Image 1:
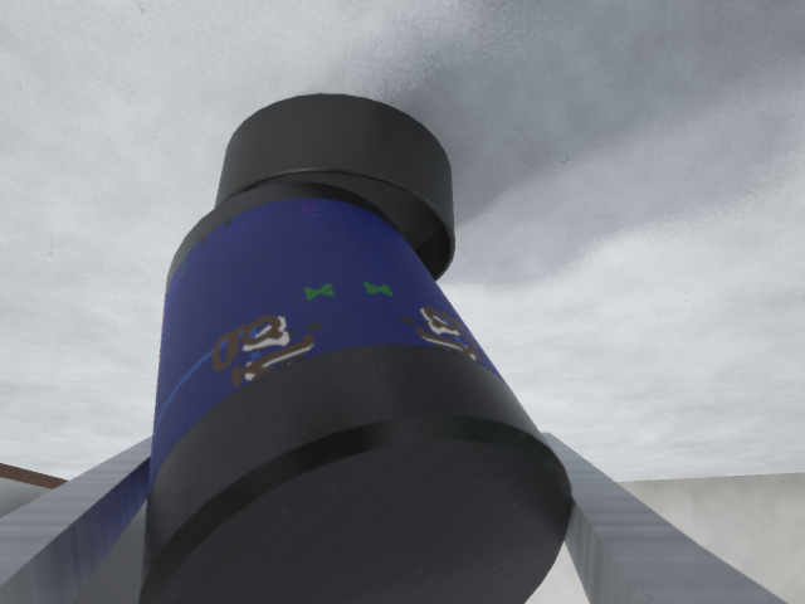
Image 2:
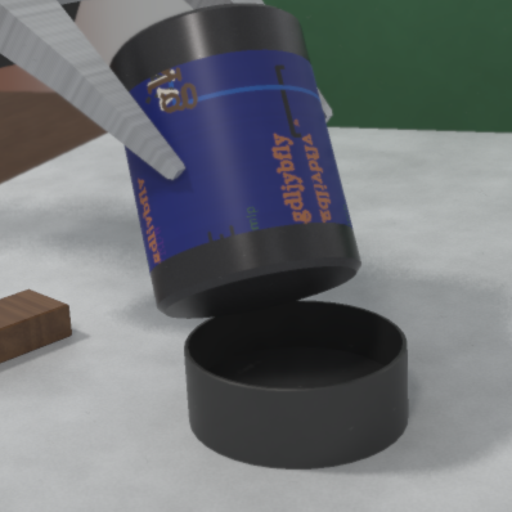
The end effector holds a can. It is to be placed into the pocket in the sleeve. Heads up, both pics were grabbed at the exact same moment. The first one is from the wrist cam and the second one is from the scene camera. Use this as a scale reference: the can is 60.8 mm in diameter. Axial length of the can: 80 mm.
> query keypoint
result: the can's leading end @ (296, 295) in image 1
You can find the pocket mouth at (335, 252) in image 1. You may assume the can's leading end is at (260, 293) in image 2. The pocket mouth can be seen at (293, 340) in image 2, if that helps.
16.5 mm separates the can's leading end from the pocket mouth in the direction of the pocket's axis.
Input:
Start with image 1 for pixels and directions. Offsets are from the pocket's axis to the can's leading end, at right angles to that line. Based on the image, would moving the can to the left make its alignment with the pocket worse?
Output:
Yes
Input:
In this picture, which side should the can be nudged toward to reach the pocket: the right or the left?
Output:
It should be nudged toward the right.
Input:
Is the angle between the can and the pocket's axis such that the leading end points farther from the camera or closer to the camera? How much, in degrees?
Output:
farther, 30°
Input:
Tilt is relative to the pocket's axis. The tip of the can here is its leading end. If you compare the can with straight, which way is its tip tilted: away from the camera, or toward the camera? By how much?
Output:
Away from the camera, 30 degrees
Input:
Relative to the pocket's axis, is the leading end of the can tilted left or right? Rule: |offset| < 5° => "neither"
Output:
left
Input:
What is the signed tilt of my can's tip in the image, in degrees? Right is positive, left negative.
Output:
-12°
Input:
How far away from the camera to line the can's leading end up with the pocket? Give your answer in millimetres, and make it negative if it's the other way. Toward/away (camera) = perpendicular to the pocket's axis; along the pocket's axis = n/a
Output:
3.8
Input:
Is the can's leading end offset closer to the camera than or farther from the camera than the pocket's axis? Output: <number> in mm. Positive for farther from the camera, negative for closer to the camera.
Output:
-3.8
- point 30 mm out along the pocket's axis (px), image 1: (328, 352)
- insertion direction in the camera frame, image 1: [0.00, -0.88, 0.48]
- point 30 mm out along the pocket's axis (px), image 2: (289, 245)
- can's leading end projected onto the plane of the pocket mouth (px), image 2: (262, 346)
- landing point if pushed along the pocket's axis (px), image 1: (302, 240)
